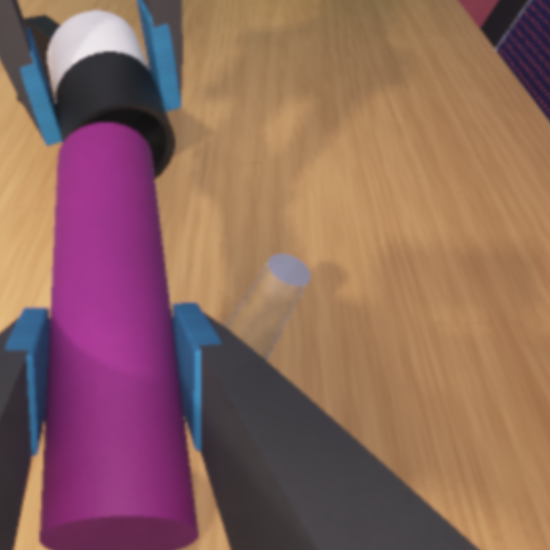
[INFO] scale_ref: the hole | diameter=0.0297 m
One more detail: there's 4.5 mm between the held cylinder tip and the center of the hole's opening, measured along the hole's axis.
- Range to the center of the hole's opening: 17.7 cm
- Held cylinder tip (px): (104, 162)
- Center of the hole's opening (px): (120, 152)

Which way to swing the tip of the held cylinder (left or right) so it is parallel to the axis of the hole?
Left

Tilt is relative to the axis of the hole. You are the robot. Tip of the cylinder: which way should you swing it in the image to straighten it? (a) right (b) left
b
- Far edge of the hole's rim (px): (128, 186)

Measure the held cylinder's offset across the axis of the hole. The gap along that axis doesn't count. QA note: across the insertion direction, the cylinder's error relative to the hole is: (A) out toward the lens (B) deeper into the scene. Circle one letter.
A

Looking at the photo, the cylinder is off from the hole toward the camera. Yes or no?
Yes
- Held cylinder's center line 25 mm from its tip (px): (107, 221)
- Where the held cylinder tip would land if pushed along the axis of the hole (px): (102, 153)
